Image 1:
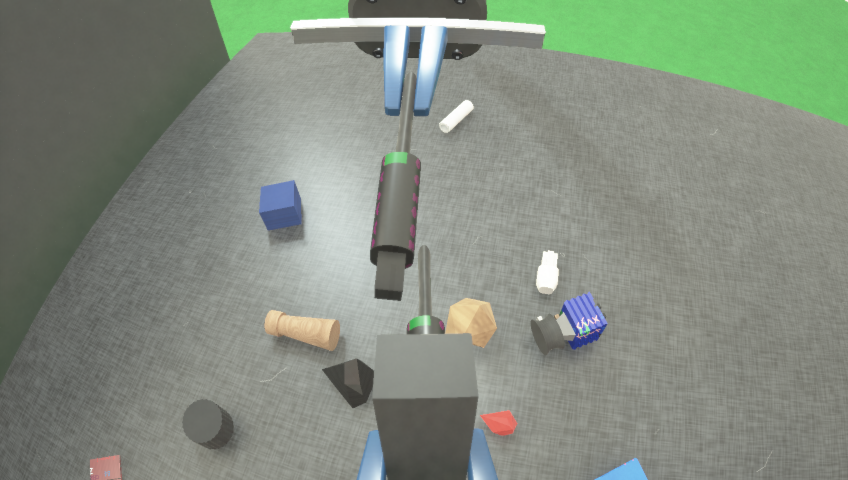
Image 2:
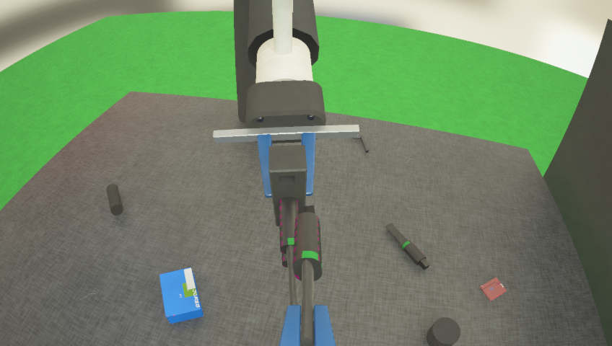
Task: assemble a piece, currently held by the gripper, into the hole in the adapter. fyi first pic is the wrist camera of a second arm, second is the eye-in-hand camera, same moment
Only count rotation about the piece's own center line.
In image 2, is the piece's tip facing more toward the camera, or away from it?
Away

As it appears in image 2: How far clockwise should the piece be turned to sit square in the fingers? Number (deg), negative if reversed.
+6.8
